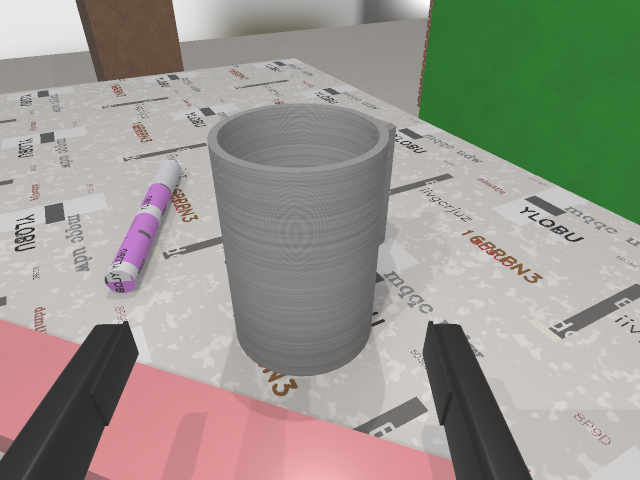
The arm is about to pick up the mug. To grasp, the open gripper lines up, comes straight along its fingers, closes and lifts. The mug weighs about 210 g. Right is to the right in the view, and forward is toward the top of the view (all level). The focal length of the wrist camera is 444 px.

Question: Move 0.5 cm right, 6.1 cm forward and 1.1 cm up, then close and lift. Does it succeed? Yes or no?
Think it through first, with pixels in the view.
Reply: Open fingertips: (200, 185) and (410, 185)
Their height above the table: 9.2 cm
Way in: clear.
The fingers overlap it by 1.0 cm from their tips.
They meet a corner or a slope.
That's too steep for friction to hold.
Answer: No

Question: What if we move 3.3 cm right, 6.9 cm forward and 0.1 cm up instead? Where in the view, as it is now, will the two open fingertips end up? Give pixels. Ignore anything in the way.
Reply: (283, 198) and (478, 198)

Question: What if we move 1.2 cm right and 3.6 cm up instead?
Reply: (149, 217) and (505, 217)

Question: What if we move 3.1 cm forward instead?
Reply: (168, 262) and (405, 261)

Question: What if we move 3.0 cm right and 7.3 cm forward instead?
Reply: (276, 196) and (467, 196)

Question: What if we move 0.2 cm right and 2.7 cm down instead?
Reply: (164, 402) and (420, 402)

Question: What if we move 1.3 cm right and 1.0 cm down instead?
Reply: (191, 363) and (468, 362)

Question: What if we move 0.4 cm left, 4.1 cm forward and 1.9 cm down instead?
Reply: (175, 286) and (384, 286)
